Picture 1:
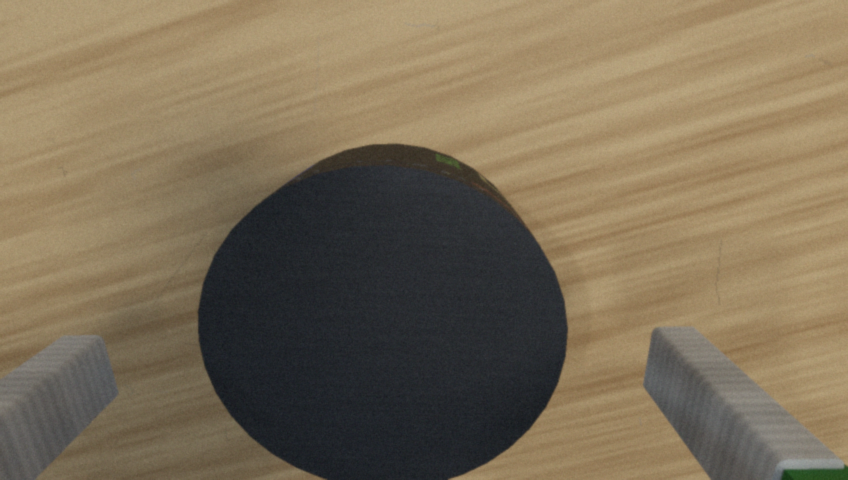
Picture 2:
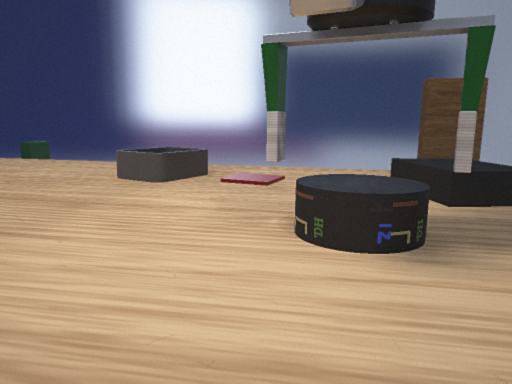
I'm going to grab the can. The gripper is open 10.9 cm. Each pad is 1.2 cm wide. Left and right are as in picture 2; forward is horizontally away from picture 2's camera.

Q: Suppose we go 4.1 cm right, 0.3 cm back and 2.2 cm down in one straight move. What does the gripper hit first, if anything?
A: The can
